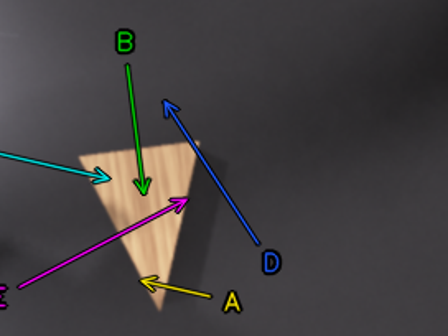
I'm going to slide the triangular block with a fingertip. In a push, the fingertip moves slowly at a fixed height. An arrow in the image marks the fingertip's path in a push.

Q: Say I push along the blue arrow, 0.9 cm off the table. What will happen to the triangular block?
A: It slides, and turns counterclockwise by about 35° (seen from above).
